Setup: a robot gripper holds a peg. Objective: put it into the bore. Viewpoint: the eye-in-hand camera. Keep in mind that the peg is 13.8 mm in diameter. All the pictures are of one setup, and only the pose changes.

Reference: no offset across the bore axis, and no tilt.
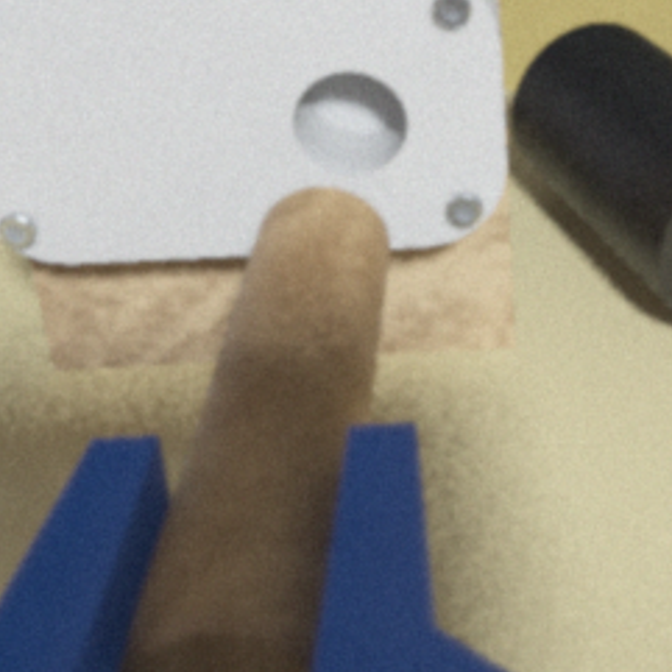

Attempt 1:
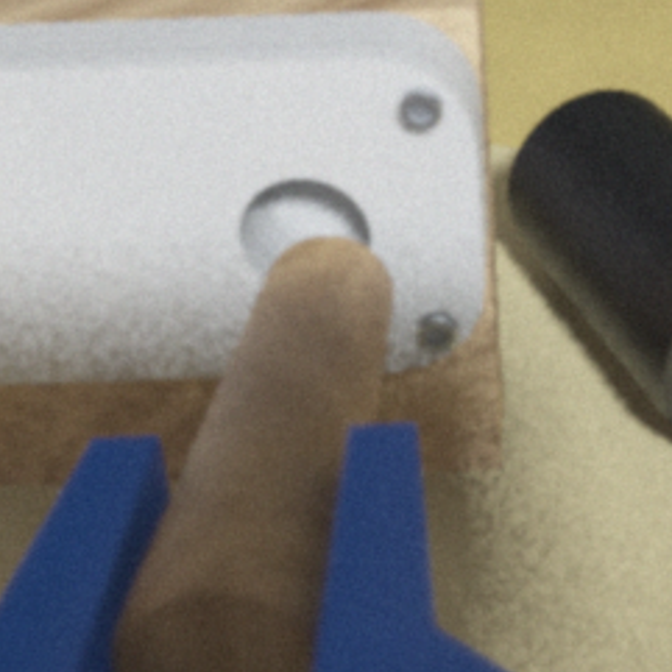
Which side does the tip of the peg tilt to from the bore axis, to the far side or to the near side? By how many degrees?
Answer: far side, 9°
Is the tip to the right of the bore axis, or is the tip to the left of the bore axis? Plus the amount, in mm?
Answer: right, 4.1 mm
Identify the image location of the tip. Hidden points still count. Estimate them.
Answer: (330, 293)
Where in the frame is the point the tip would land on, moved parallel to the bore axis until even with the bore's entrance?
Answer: (336, 265)
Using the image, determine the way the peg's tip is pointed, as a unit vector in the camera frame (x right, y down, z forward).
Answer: [-0.03, -0.27, 0.96]

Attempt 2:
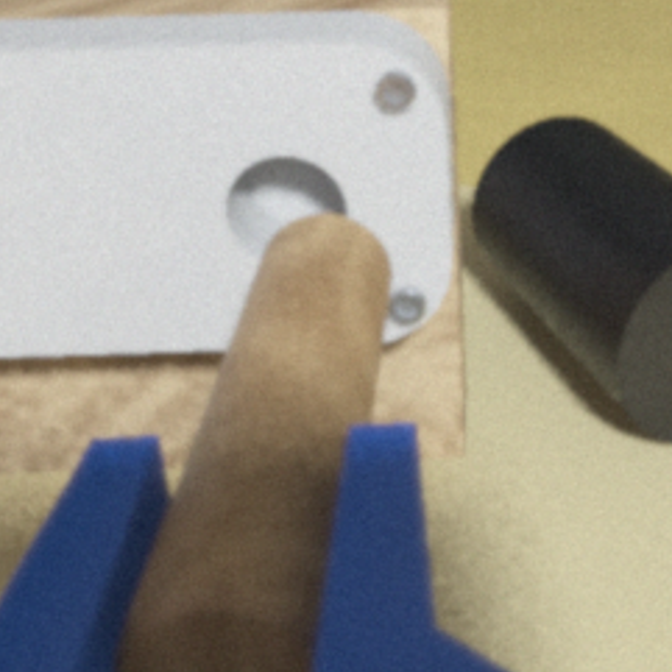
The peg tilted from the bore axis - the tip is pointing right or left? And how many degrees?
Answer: 0°
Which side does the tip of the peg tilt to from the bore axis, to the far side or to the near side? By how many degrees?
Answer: 0°
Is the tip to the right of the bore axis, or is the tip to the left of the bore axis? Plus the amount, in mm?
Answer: right, 6.1 mm
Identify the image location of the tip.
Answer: (327, 270)
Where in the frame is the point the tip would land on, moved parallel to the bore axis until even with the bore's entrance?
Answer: (343, 204)
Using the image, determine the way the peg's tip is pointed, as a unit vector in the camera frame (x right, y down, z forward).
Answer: [-0.04, -0.33, 0.94]

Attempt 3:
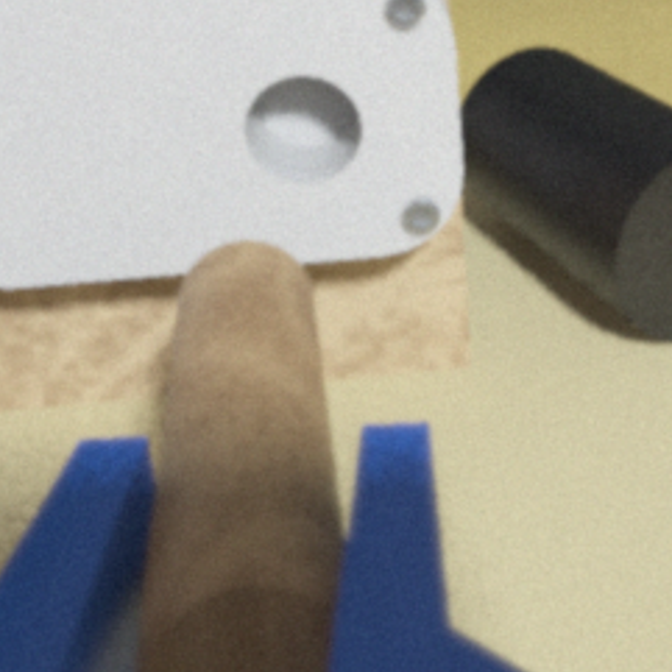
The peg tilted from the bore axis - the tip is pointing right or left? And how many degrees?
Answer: left, 4°
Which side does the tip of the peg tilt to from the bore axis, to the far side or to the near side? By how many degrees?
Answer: far side, 6°
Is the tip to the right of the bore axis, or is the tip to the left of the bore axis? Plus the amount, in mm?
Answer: left, 3.3 mm
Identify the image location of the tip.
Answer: (246, 299)
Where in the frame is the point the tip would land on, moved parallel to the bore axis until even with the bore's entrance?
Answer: (266, 194)
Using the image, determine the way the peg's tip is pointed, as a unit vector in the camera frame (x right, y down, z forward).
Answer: [-0.21, -0.26, 0.94]
